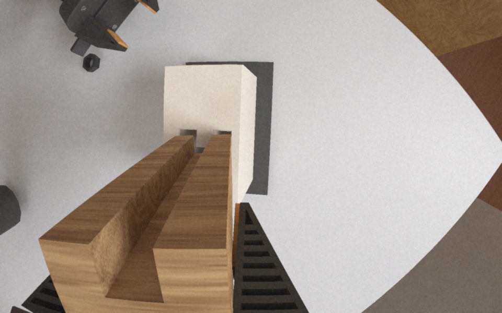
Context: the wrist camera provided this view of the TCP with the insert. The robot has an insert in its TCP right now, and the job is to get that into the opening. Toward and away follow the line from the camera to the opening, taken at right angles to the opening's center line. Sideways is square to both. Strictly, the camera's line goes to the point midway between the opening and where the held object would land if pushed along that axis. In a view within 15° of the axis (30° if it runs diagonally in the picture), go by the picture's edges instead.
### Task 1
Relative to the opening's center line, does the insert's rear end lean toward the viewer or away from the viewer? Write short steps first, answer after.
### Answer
Tip at (204, 162)
50 mm back along its center line: (194, 185)
If it were straight, that would be at (174, 181)
The difference has a component of 13.5 px toward the viewer
At about 1.78 px/mm, that's 13.5 / 1.78 = 7.6 mm
Its rear end leans asin(7.6 / 50) = 9° that way, so its tip points away from the viewer
Answer: toward
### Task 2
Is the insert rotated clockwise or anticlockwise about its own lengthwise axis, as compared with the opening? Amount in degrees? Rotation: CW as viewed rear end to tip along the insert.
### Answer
3 degrees anticlockwise
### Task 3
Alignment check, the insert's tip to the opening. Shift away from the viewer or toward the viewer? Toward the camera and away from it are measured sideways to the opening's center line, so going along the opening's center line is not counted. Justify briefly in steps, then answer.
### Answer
Tip at (204, 162), opening at (204, 156)
Gap along the axis ≈ 10.2 mm
Pushed straight in, it lands at (208, 159)
Its miss has a component of 2.2 px toward the viewer
Scale that way ≈ 1.33 px/mm
Offset = 2.2 / 1.33 = 1.7 mm
Answer: away
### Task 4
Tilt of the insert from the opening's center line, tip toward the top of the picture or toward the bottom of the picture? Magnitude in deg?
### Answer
8 degrees up
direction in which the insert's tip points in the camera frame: [-0.06, -0.21, 0.98]
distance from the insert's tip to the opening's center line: 3.8 mm
